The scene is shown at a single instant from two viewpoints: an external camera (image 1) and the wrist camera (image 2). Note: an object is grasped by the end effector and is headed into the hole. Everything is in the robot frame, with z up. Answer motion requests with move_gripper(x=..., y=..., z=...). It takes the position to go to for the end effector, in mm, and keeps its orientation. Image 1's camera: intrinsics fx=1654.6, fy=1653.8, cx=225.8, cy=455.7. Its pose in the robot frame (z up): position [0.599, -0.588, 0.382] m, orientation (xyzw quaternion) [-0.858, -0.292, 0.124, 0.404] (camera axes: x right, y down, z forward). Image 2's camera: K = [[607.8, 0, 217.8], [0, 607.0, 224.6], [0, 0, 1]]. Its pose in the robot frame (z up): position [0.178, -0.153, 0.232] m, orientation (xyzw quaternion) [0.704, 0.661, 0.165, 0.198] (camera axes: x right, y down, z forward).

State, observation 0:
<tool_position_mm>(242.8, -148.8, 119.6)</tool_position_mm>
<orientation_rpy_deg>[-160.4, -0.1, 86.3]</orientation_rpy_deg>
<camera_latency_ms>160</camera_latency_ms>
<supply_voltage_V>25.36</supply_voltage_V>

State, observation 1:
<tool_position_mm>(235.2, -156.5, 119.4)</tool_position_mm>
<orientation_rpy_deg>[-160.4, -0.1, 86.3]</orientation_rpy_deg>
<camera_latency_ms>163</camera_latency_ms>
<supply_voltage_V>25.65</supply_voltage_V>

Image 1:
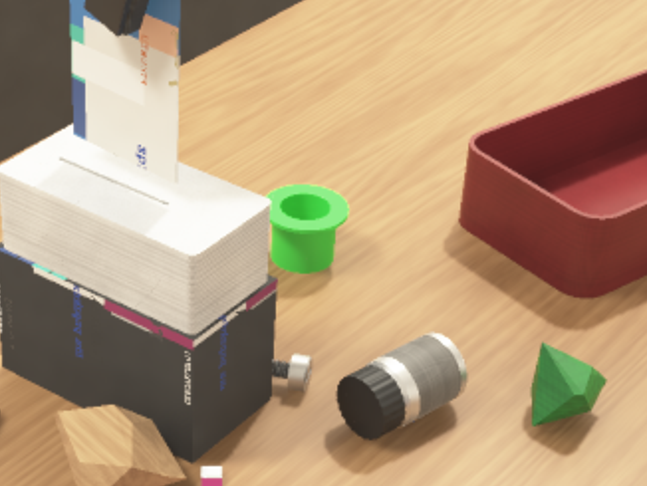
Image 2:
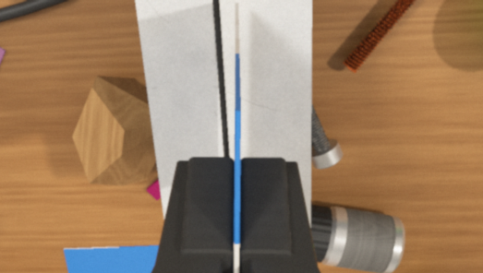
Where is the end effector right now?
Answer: (235.2, -156.5, 119.4)
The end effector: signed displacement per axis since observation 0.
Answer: (-7.6, -7.7, -0.2)
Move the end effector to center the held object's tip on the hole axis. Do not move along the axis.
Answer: move_gripper(x=232.9, y=-160.8, z=119.4)
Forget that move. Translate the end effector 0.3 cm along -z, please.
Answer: move_gripper(x=235.2, y=-156.5, z=116.4)
